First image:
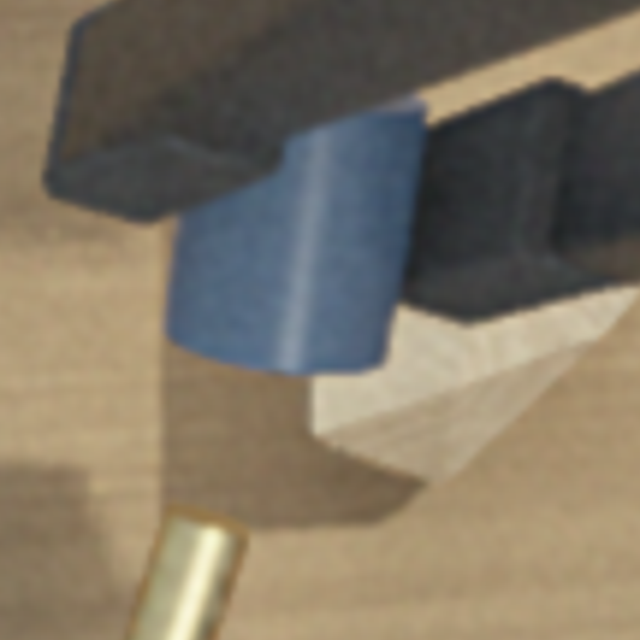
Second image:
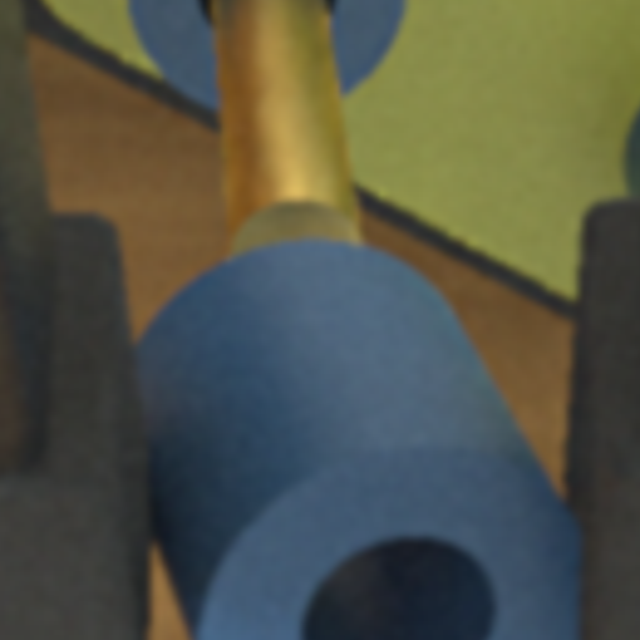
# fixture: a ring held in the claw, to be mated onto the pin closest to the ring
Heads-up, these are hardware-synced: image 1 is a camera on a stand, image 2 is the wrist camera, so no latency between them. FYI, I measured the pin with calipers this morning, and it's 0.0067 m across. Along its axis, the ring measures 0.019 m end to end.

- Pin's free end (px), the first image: (208, 519)
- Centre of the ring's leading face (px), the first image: (274, 346)
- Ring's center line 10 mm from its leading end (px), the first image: (294, 212)
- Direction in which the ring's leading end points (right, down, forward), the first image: [-0.12, 0.93, 0.33]
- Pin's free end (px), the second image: (297, 259)
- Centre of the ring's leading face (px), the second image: (294, 399)
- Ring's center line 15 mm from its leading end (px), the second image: (375, 572)
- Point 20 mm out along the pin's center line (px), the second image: (320, 470)
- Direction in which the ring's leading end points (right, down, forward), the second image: [-0.27, -0.52, 0.81]
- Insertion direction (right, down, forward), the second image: [-0.09, -0.54, 0.83]
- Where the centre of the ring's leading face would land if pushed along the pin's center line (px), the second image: (280, 260)
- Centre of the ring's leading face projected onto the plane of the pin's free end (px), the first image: (218, 521)

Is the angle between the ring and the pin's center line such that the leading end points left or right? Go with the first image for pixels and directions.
Right

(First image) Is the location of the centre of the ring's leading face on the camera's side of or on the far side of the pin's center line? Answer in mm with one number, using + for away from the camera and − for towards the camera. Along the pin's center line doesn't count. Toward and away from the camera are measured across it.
0.4

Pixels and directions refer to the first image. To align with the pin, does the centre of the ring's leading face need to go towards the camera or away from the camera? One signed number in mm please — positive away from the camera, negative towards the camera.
-0.4

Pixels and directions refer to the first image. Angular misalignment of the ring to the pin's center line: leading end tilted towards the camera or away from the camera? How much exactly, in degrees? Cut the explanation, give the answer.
Away, 5 degrees

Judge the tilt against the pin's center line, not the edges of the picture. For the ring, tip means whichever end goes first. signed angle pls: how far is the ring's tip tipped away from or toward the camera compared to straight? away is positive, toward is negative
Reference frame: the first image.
+5°
